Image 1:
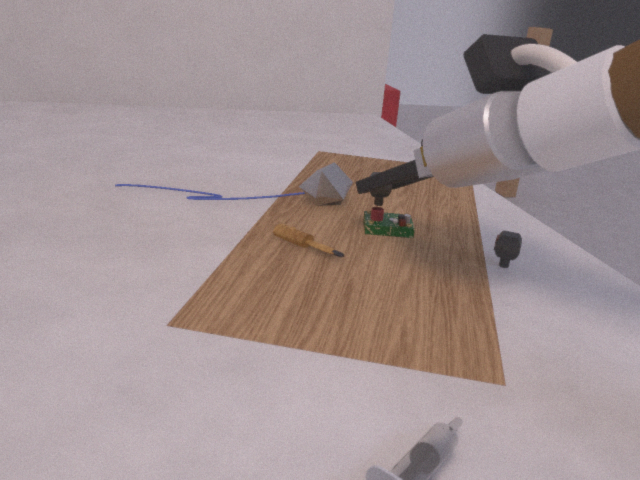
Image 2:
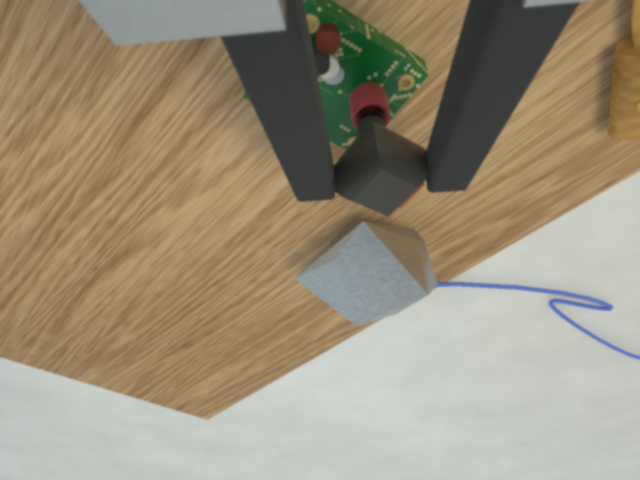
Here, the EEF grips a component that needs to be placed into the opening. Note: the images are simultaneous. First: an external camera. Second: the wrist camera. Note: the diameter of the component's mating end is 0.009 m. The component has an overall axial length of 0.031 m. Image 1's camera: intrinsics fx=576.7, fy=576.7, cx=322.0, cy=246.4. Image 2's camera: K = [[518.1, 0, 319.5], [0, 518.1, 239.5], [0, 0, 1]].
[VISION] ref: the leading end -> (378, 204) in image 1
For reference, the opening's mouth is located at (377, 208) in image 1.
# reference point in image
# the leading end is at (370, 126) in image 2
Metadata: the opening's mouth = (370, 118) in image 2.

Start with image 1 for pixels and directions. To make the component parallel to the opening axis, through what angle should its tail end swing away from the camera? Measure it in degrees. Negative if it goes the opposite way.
+1
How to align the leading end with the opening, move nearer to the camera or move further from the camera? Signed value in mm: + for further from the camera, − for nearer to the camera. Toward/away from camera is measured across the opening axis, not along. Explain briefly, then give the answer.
Image 1: leading end at (378, 204), opening at (377, 208)
Image 2: leading end at (370, 126), opening at (370, 118)
Let g be the gap along the axis, d the offset away from image 1's camera, and s the offset to the right in image 1
s ≈ 0.1 mm
In image 1 it looks 4.1 mm out along the axis: 0.95 g + 0.33 d = 4.1
In image 2 it looks -0.4 mm across the axis (right is positive): -0.75 d - 0.66 s = -0.4
Solving: g = 4.2 mm, d = 0.4 mm
Final answer: -0.4
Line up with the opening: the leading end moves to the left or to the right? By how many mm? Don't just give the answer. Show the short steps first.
Leading end at (378, 204), opening at (377, 208)
Gap along the axis ≈ 4.2 mm
Pushed straight in, it lands at (378, 208)
Its miss has a component of 0.1 px to the right
Scale that way ≈ 1.02 px/mm
Offset = 0.1 / 1.02 = 0.1 mm
Final answer: 0.1 mm left
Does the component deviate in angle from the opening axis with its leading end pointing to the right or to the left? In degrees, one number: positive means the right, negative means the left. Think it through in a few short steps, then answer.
Leading end at (378, 204)
10 mm back along its center line: (379, 194)
If it were straight, that would be at (379, 194)
The difference has a component of 0.5 px to the left
At about 1.03 px/mm, that's 0.5 / 1.03 = 0.5 mm
Its tail end leans asin(0.5 / 10) = 3° that way, so its leading end points to the right
Final answer: +3
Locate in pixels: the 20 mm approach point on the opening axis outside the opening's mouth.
(380, 189)
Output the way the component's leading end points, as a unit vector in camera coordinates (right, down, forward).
[-0.03, 0.91, 0.41]
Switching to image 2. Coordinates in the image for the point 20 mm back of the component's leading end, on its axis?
(379, 168)
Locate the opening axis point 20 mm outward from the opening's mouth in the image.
(376, 158)
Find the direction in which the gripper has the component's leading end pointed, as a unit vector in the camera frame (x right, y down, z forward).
[-0.06, -0.75, 0.65]
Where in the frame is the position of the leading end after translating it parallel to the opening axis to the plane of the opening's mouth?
(369, 119)
